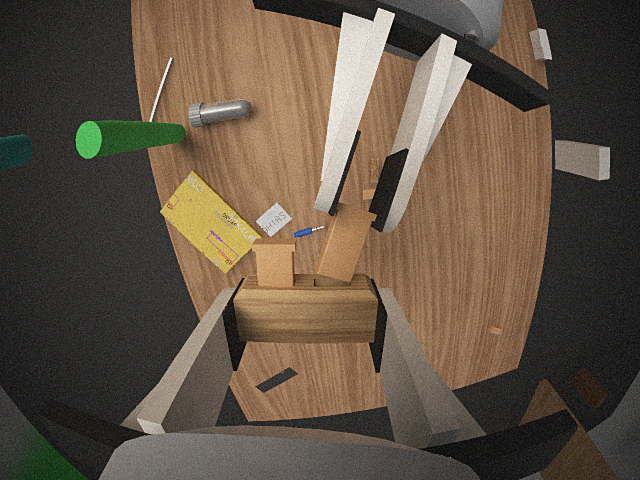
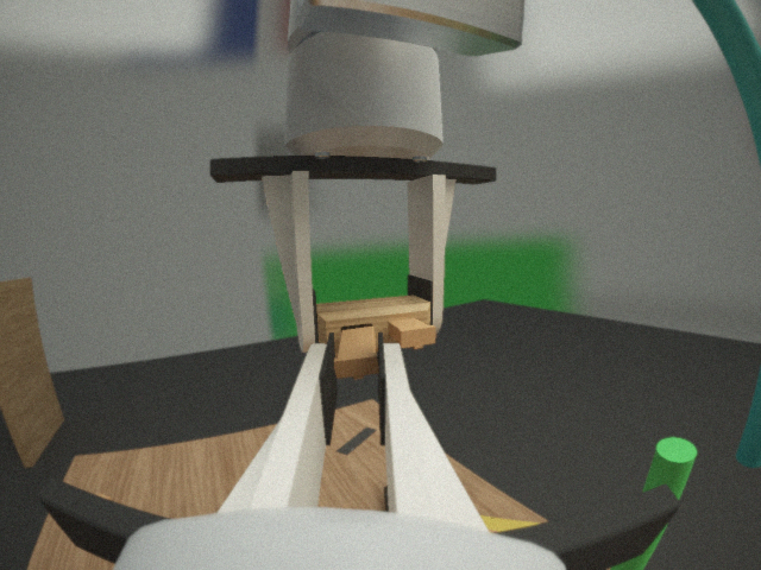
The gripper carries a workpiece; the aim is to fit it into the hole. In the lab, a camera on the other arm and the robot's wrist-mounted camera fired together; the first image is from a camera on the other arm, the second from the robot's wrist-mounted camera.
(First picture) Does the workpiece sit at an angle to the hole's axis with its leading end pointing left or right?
Left

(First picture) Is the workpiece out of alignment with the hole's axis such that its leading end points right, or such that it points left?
Left

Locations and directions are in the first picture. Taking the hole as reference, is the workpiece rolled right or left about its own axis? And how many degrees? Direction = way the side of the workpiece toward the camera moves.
9° right

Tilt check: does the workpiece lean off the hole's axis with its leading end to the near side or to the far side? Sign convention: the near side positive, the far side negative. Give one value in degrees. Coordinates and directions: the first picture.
9

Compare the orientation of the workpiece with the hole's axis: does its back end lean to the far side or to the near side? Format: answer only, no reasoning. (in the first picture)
Far side

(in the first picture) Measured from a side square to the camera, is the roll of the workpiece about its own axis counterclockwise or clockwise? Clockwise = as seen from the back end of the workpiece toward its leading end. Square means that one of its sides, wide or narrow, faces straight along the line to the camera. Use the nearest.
Counterclockwise

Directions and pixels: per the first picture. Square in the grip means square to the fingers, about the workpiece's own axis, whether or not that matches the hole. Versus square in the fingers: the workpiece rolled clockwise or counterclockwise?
Counterclockwise
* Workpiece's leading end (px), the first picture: (332, 276)
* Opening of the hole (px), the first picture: (332, 282)
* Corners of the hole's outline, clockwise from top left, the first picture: (313, 278), (350, 278), (351, 286), (313, 286)
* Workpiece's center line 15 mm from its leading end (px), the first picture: (349, 227)
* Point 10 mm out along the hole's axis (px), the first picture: (332, 250)
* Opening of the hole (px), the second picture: (357, 332)
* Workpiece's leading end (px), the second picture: (358, 334)
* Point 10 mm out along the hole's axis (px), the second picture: (366, 341)
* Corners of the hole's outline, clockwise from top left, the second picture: (340, 326), (372, 323), (373, 338), (341, 342)
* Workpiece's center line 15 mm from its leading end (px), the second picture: (357, 356)
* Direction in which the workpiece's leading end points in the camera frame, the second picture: [-0.03, -0.30, 0.95]
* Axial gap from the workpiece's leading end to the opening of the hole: 1.9 mm
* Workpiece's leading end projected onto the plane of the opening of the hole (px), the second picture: (357, 333)
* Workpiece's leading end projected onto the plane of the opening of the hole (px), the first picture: (332, 282)
